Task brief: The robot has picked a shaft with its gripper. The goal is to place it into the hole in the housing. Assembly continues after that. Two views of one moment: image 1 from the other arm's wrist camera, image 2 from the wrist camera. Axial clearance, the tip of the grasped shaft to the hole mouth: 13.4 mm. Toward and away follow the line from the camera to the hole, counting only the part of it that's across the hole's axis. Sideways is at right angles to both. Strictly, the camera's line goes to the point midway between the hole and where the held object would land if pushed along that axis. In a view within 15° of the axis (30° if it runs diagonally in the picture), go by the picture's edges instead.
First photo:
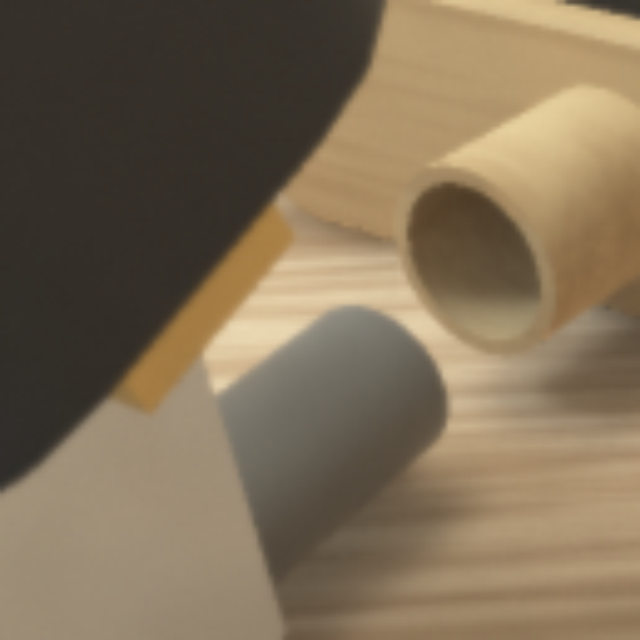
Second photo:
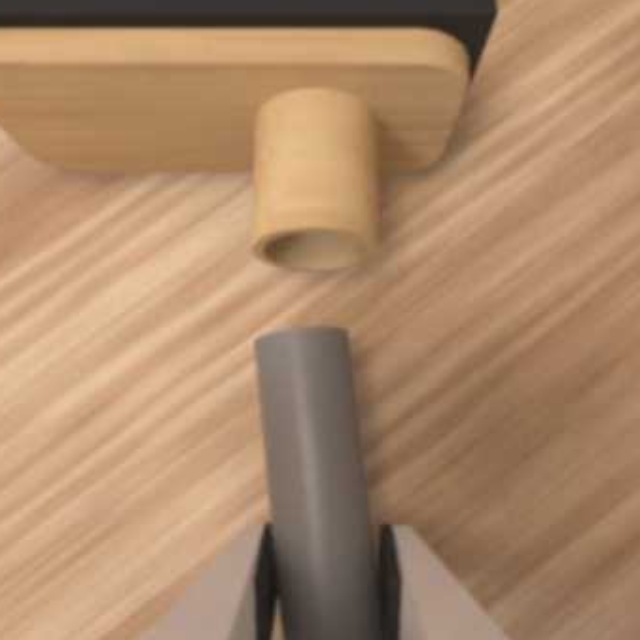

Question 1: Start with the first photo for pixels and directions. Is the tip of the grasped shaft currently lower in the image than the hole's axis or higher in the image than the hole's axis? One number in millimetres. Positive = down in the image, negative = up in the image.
5.1
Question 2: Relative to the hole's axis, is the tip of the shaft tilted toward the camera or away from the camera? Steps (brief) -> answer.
Tip at (377, 380)
20 mm back along its center line: (256, 479)
If it were straight, that would be at (237, 471)
The difference has a component of 9.8 px toward the camera
At about 5.59 px/mm, that's 9.8 / 5.59 = 1.8 mm
Its rear end leans asin(1.8 / 20) = 5° that way, so its tip points away from the camera
Answer: away
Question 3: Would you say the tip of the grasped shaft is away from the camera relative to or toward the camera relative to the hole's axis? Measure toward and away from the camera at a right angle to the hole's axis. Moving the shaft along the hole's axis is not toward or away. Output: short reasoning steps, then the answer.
The first photo: tip at (377, 380), hole at (472, 262)
The second photo: tip at (301, 337), hole at (315, 252)
Let g be the gap along the axis, d the offset away from the first photo's camera, and s the offset downward in the first photo
s ≈ 5.1 mm
In the first photo it looks 15.0 mm out along the axis: 0.76 g + 0.65 d - 0.01 s = 15.0
In the second photo it looks -2.5 mm across the axis (right is positive): -0.77 d + 0.64 s = -2.5
Solving: g = 13.4 mm, d = 7.5 mm
Answer: away
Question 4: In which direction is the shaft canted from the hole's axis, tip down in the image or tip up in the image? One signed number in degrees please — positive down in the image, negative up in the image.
-5
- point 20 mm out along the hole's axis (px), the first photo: (342, 343)
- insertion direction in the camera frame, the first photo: [0.59, -0.44, 0.68]
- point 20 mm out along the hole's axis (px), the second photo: (314, 365)
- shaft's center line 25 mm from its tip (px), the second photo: (316, 473)
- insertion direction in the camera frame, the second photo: [0.01, -0.99, 0.14]
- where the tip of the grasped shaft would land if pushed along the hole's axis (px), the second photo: (302, 268)
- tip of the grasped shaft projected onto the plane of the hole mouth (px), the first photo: (461, 326)
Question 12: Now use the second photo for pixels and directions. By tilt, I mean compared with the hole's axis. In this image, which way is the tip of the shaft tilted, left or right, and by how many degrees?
Left, 7 degrees
